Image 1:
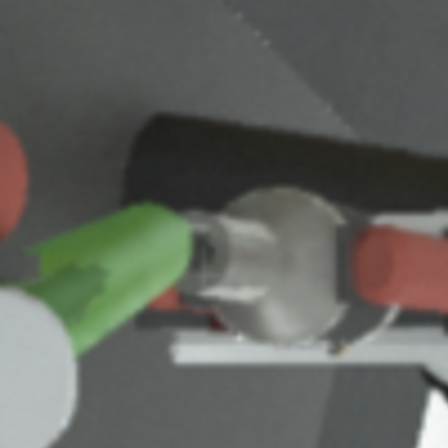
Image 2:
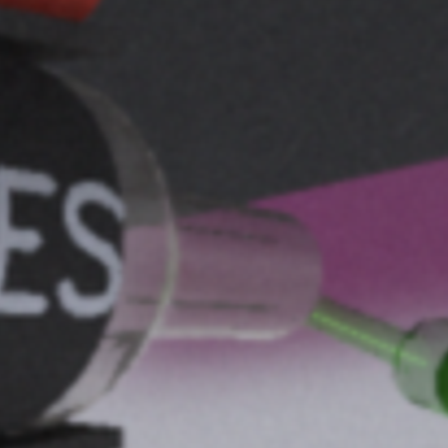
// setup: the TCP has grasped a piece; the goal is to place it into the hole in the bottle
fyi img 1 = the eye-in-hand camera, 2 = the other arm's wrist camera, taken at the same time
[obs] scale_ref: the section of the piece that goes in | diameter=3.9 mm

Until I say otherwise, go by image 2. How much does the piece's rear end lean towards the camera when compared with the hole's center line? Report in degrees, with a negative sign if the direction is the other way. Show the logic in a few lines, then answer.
Tip at (303, 305)
20 mm back along its center line: (422, 357)
If it were straight, that would be at (397, 311)
The difference has a component of 32.7 px nearer to the camera
At about 8.38 px/mm, that's 32.7 / 8.38 = 3.9 mm
Its rear end leans asin(3.9 / 20) = 11° that way, so its tip points further from the camera
Answer: +11

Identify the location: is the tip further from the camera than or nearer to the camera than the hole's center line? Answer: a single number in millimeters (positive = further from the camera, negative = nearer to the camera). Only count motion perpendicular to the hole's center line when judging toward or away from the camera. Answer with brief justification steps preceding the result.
Image 2: tip at (303, 305), hole at (266, 274)
Image 1: tip at (179, 229), hole at (193, 252)
Let g be the gap along the axis, d the offset away from image 2's camera, and s the offset downward in image 2
s ≈ 2.6 mm
In image 2 it looks 3.8 mm out along the axis: 0.53 g - 0.85 d + 0.02 s = 3.8
In image 1 it looks -2.5 mm across the axis (down is positive): -0.97 d - 0.23 s = -2.5
Solving: g = 10.2 mm, d = 2.0 mm
Answer: +2.0

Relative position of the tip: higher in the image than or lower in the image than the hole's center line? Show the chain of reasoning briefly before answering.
Tip at (303, 305), hole at (266, 274)
Gap along the axis ≈ 10.2 mm
Pushed straight in, it lands at (245, 302)
Its miss has a component of 29.3 px toward the bottom of the picture
Scale that way ≈ 11.32 px/mm
Offset = 29.3 / 11.32 = 2.6 mm
Answer: Lower

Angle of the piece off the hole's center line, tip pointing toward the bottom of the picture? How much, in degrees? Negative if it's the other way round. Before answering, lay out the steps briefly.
Tip at (303, 305)
20 mm back along its center line: (422, 357)
If it were straight, that would be at (397, 311)
The difference has a component of 43.3 px toward the bottom of the picture
At about 9.34 px/mm, that's 43.3 / 9.34 = 4.6 mm
Its rear end leans asin(4.6 / 20) = 13° that way, so its tip points toward the top of the picture
Answer: -13
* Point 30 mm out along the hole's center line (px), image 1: (90, 234)
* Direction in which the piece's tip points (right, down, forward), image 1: [0.20, -0.19, 0.96]
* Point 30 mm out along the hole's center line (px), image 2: (415, 288)
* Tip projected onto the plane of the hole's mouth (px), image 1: (210, 236)

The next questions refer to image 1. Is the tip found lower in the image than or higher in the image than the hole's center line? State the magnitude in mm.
Higher, 2.6 mm

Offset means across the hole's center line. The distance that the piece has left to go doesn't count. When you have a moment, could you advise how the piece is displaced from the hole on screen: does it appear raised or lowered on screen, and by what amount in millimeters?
Raised, 2.6 mm
